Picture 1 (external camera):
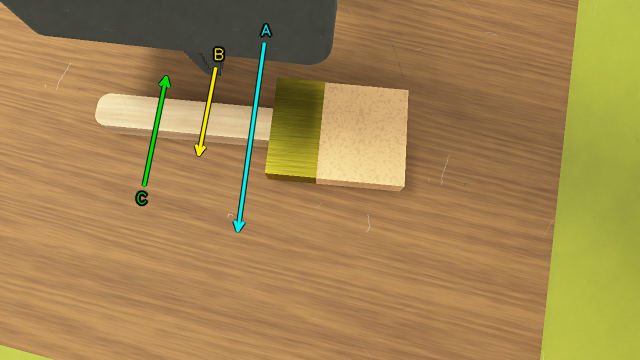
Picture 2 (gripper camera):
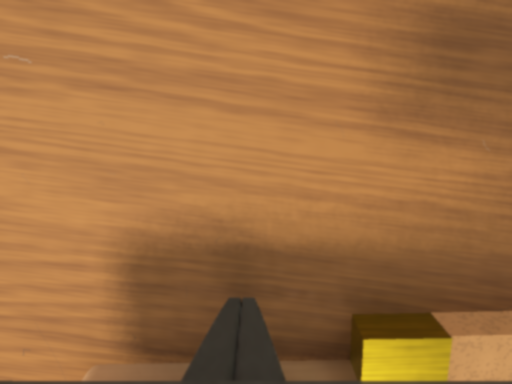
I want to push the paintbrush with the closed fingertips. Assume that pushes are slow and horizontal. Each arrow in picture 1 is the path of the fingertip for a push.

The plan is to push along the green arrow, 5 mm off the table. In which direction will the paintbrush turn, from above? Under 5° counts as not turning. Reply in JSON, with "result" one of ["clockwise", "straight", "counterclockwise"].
{"result": "clockwise"}
